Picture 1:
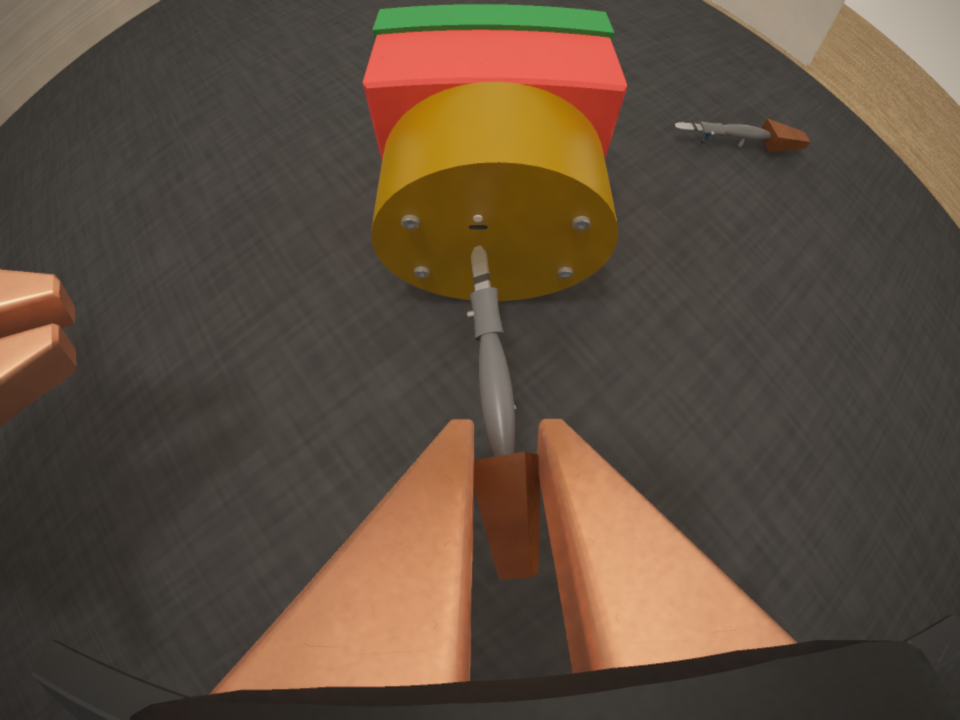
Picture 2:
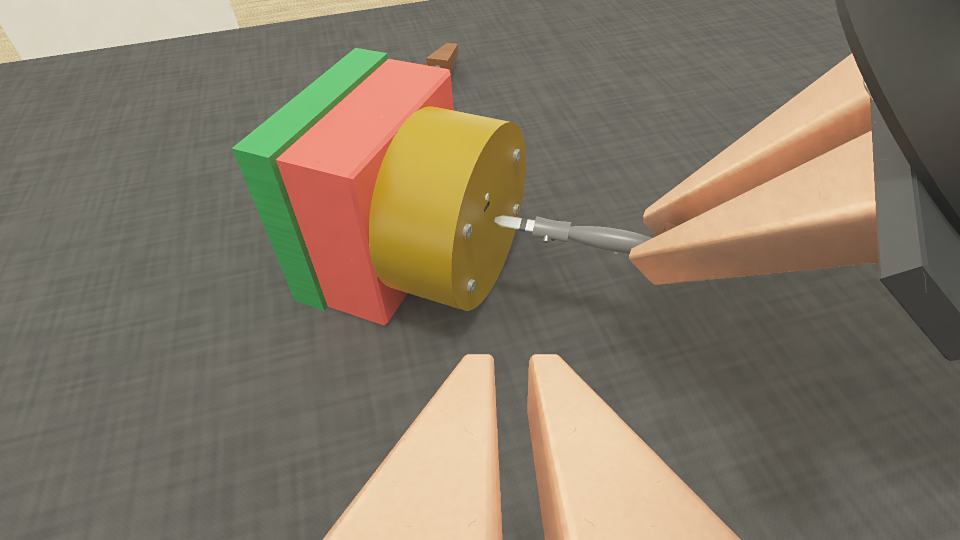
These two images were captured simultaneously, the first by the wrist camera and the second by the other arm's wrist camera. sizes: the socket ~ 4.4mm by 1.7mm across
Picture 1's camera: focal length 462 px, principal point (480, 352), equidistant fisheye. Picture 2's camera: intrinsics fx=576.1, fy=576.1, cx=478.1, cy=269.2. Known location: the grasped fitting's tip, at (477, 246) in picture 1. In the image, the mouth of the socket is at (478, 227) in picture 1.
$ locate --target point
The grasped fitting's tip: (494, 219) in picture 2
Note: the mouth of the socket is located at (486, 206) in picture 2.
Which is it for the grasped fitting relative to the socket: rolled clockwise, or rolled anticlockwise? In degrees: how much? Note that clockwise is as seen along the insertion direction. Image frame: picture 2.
25° anticlockwise
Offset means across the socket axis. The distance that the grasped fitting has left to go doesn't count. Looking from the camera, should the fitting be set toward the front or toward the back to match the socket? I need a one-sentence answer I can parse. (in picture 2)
It should be set toward the front.
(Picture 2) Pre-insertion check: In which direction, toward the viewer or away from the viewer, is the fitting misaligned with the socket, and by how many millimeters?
Away from the viewer, 2.9 mm
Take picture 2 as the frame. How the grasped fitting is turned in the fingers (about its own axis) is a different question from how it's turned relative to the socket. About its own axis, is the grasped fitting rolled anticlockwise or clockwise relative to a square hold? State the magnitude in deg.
25° anticlockwise
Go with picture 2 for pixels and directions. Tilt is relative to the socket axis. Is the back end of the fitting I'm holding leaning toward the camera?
No.
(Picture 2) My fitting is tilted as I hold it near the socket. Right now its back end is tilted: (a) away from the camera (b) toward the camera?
a
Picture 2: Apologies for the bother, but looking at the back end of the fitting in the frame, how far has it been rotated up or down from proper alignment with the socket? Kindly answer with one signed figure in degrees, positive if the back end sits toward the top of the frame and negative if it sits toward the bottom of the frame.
+5°
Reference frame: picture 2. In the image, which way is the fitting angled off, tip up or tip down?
Tip down
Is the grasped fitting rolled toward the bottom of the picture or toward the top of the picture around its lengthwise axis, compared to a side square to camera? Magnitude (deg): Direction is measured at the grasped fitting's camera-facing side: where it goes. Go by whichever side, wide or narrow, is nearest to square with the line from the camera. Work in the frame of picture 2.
Hard to tell from this view: probably between 31° up and 6° down. A closer look or another angle would help.
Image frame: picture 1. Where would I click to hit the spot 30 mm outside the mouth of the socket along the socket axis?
(477, 352)
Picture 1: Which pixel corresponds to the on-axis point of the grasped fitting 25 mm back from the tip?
(490, 347)
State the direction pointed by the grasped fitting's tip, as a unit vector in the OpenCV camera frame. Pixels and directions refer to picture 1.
[-0.11, -0.93, 0.35]
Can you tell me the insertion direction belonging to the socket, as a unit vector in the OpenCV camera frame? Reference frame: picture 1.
[0.00, -0.94, 0.34]
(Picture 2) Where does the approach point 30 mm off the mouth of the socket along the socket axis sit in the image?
(586, 231)
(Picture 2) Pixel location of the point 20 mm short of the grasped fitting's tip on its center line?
(561, 231)
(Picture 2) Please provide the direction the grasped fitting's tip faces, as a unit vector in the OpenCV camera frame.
[-0.95, -0.18, 0.24]
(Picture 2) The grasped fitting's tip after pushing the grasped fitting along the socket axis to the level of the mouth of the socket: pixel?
(487, 217)
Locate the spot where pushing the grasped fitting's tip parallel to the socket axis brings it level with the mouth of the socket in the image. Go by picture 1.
(477, 237)
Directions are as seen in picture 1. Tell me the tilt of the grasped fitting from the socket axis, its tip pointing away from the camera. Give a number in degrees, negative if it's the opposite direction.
0
